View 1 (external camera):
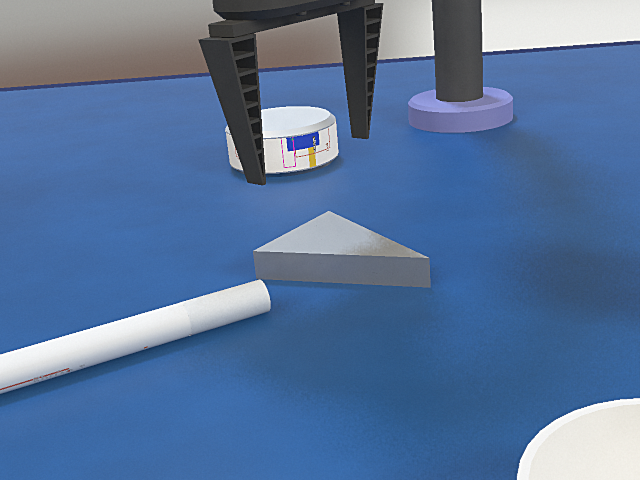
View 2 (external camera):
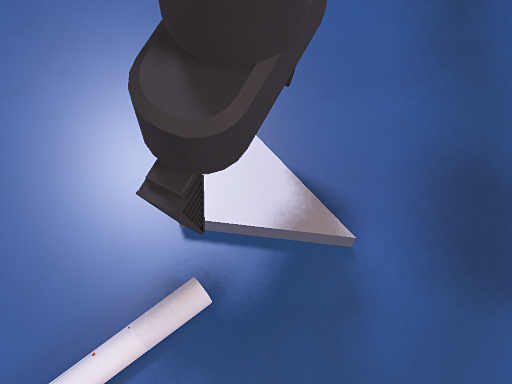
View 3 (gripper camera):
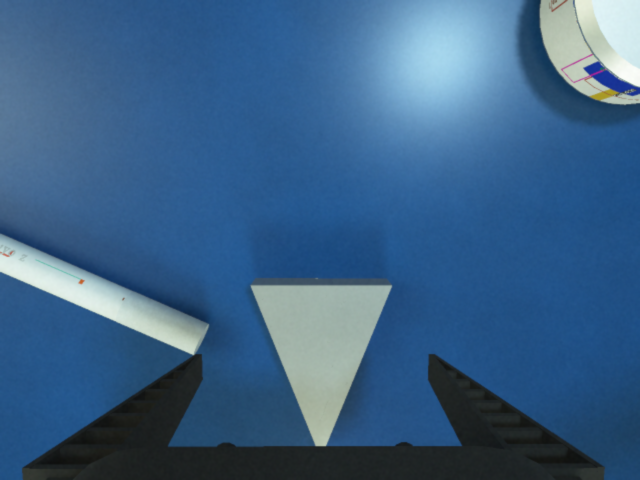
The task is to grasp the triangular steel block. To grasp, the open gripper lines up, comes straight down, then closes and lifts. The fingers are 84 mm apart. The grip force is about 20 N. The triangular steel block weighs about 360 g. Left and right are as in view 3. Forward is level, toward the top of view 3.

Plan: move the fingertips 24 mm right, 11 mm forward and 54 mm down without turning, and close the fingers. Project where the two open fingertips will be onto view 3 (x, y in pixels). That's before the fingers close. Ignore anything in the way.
[280, 300] and [449, 300]

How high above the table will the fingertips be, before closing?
6 mm

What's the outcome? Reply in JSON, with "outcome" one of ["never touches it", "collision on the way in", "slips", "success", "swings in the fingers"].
{"outcome": "collision on the way in"}

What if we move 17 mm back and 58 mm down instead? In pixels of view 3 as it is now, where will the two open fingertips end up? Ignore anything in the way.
[233, 351] and [397, 351]

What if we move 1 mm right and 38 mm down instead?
[227, 332] and [409, 332]
